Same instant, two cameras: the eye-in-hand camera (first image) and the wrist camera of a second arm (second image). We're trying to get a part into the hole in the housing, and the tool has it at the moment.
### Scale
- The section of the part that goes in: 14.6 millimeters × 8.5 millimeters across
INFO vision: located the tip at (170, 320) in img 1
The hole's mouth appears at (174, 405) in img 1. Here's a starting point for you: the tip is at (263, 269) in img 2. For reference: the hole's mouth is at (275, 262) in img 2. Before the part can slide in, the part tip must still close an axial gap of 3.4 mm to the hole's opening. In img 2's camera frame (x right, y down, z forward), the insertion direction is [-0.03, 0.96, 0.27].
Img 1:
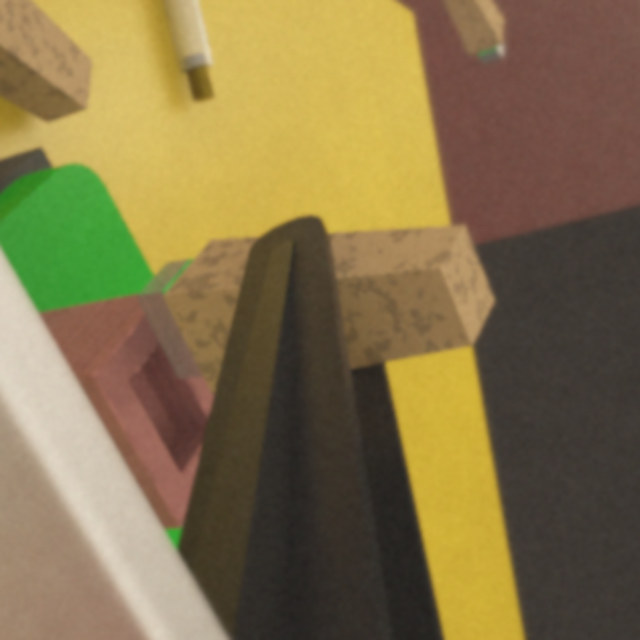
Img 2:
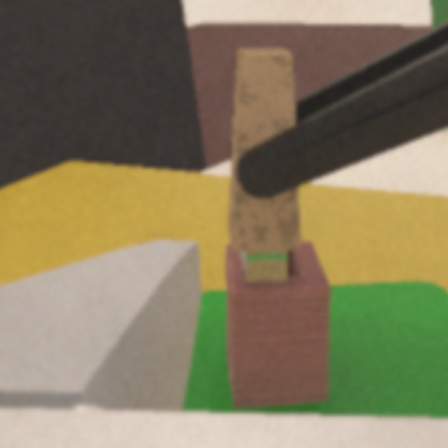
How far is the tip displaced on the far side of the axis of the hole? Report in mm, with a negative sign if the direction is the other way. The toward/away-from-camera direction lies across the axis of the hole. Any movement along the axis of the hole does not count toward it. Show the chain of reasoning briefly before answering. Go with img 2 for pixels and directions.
Img 2: tip at (263, 269), hole at (275, 262)
Img 1: tip at (170, 320), hole at (174, 405)
Let g be the gap along the axis, d the offset away from img 2's camera, and s the offset to the right in img 2
s ≈ -2.8 mm
In img 2 it looks -1.4 mm out along the axis: 0.93 g + 0.38 d = -1.4
In img 1 it looks -12.0 mm across the axis (down is positive): 0.89 d + 0.46 s = -12.0
Solving: g = 3.4 mm, d = -12.0 mm
=> -12.0
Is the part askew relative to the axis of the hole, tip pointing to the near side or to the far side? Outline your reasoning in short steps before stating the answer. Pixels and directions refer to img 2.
If it were straight, the part would be seen about 67° from end-on
It's seen about 70° from end-on
Its back end leans 70 - 67 = 3° to the far side, so its tip points to the near side
=> near side
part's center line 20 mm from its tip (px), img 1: (286, 306)
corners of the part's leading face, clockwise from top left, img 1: (163, 265), (201, 343), (176, 376), (136, 296)
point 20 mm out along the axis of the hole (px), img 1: (286, 391)
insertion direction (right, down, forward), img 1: [-0.82, 0.20, 0.53]
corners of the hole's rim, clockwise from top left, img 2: (249, 250), (293, 249), (302, 275), (256, 278)
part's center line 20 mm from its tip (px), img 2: (263, 180)
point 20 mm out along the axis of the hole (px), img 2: (276, 180)
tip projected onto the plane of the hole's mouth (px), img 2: (262, 284)
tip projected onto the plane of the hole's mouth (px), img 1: (151, 323)
